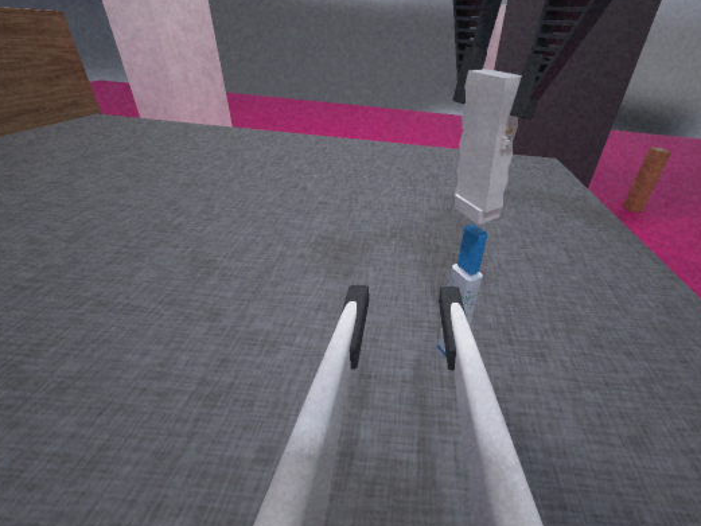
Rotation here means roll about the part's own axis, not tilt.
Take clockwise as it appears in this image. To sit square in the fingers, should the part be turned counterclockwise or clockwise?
counterclockwise
